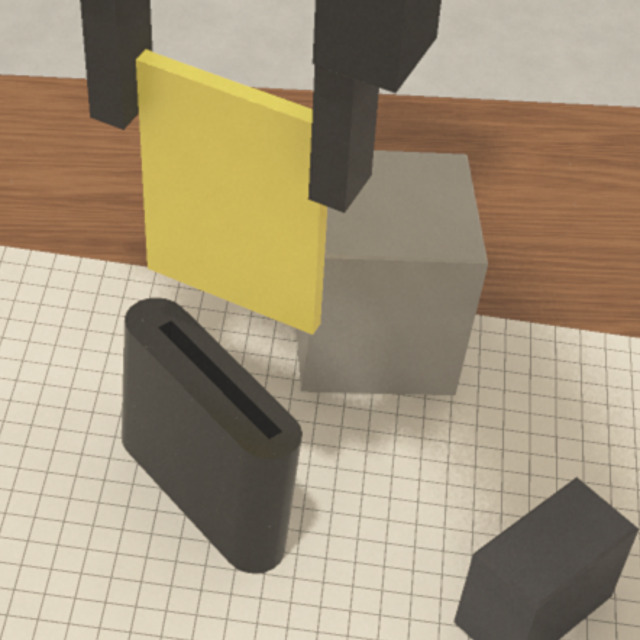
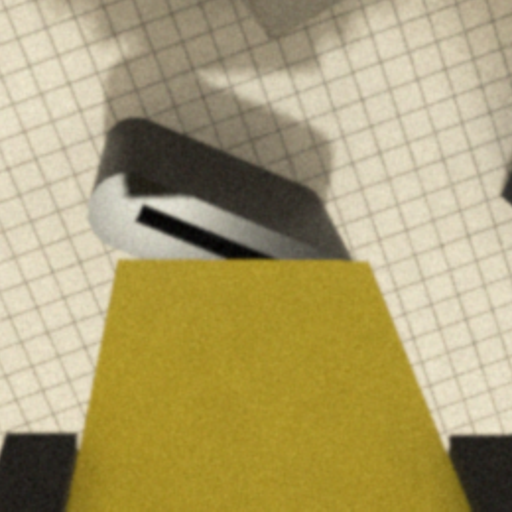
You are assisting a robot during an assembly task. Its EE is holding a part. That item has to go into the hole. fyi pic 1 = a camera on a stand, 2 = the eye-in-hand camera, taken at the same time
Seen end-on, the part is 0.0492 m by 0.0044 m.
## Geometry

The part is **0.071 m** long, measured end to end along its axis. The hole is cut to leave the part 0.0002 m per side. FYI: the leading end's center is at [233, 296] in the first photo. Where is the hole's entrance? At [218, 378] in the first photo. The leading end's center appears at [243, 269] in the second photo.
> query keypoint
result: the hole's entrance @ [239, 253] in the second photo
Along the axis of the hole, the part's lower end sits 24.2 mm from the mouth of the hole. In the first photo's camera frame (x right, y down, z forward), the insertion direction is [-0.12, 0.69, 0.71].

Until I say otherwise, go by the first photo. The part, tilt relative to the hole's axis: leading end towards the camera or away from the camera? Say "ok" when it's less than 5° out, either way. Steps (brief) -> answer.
Leading end at [233, 296]
50 mm back along its center line: [233, 154]
If it were straight, that would be at [246, 149]
The difference has a component of 5.7 px towards the camera
At about 2.66 px/mm, that's 5.7 / 2.66 = 2.1 mm
Its tail end leans asin(2.1 / 50) = 2° that way, so its leading end points away from the camera
Final answer: ok

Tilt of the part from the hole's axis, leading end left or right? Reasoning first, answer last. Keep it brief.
Leading end at [233, 296]
50 mm back along its center line: [233, 154]
If it were straight, that would be at [246, 149]
The difference has a component of 13.2 px left
At about 4.17 px/mm, that's 13.2 / 4.17 = 3.2 mm
Its tail end leans asin(3.2 / 50) = 4° that way, so its leading end points right
Final answer: Right

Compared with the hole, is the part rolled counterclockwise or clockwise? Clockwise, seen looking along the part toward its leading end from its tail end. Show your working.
Across its leading end, its midline runs from [151, 264] to [316, 329]
Matched to the hole, that would run from [177, 243] to [292, 352]
So it's rolled about 24° counterclockwise
Final answer: Counterclockwise

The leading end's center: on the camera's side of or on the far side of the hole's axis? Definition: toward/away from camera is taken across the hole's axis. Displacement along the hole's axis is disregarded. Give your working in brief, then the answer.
The first photo: leading end at [233, 296], hole at [218, 378]
The second photo: leading end at [243, 269], hole at [239, 253]
Let g be the gap along the axis, d the offset away from the first photo's camera, and s the offset to the right in the first photo
s ≈ 1.8 mm
In the first photo it looks 21.7 mm out along the axis: 0.68 g + 0.74 d = 21.7
In the second photo it looks 3.1 mm out along the axis: 0.41 g - 0.89 d - 0.2 s = 3.1
Solving: g = 24.1 mm, d = 7.2 mm
Final answer: Far side
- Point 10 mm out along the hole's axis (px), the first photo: [221, 352]
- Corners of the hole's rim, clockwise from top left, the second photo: [142, 203], [340, 284], [331, 302], [134, 221]
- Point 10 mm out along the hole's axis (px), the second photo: [242, 272]
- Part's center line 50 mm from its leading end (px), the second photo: [260, 446]
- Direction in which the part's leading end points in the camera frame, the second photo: [-0.01, -0.24, 0.97]
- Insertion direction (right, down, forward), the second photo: [-0.05, -0.18, 0.98]
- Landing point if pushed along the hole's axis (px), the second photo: [233, 223]
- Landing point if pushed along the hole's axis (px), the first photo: [227, 359]

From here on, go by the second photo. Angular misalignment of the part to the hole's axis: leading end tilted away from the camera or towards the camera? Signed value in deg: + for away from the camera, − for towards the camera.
-3

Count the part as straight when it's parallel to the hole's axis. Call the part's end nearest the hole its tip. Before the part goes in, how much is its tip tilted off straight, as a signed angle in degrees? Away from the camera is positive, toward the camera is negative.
-3°
